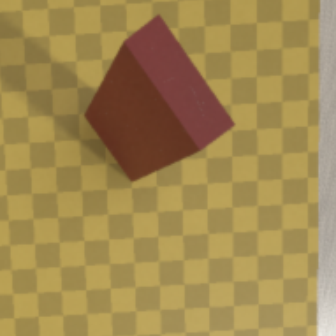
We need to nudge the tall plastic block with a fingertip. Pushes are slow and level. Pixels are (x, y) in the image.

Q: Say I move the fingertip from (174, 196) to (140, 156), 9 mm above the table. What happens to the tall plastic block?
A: It slides along with almost no turn.
